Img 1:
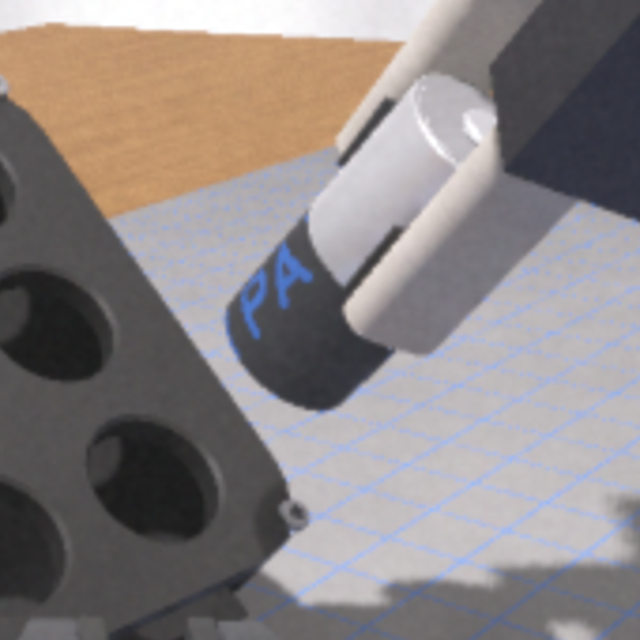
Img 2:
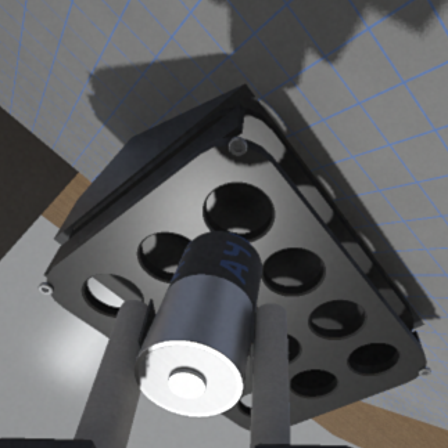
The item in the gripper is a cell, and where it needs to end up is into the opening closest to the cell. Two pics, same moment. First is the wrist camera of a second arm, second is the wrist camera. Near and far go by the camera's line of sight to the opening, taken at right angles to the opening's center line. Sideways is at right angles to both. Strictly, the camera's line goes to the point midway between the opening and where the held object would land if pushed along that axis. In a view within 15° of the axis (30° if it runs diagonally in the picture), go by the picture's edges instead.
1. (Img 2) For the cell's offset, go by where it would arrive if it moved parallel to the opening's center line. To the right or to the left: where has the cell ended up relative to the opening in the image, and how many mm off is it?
To the left, 3.6 mm
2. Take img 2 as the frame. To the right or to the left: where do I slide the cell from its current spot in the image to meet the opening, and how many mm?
To the right, 3.6 mm
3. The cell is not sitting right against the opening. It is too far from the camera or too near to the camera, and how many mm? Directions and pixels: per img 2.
Too near to the camera, by 5.9 mm.
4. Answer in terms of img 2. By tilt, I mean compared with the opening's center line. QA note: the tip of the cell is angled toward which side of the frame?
Right
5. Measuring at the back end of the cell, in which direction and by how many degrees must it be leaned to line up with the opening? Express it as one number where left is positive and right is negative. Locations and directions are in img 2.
-5°
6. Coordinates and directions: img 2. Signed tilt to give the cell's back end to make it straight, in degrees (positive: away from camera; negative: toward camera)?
+6°
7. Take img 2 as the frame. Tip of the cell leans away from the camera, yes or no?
Yes
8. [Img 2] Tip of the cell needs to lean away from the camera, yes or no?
No
